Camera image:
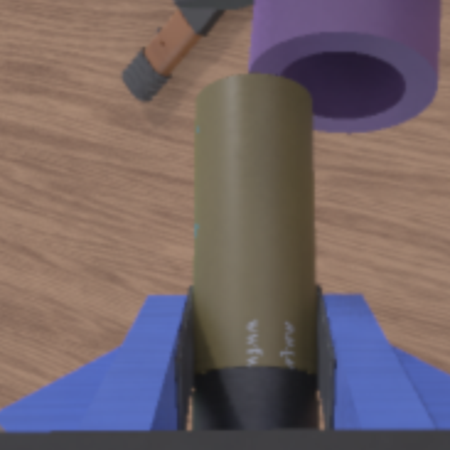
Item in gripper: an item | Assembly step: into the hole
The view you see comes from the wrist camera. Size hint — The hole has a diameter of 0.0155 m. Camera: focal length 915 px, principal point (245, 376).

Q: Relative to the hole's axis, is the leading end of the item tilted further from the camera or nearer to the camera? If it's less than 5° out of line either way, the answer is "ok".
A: ok

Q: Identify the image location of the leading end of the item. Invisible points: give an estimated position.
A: (253, 102)

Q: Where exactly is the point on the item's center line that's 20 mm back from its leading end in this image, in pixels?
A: (254, 258)

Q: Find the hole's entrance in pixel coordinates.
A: (341, 87)

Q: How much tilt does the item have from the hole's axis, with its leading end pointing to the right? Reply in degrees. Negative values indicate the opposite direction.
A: -5

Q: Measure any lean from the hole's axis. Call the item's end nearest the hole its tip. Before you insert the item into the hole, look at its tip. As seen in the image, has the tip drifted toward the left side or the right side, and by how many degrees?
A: The left side, 5 degrees

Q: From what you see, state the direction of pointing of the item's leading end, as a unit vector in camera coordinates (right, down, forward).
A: [0.00, -0.98, 0.22]

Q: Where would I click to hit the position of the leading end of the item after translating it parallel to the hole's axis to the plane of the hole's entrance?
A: (255, 84)

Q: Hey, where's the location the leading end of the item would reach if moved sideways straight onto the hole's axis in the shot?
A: (340, 105)

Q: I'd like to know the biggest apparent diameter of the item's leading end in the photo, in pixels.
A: 117

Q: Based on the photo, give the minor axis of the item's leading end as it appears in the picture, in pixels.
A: 59

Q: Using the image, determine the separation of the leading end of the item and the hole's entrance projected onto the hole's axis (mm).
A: 2.5

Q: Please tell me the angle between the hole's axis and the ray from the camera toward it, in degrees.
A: 59
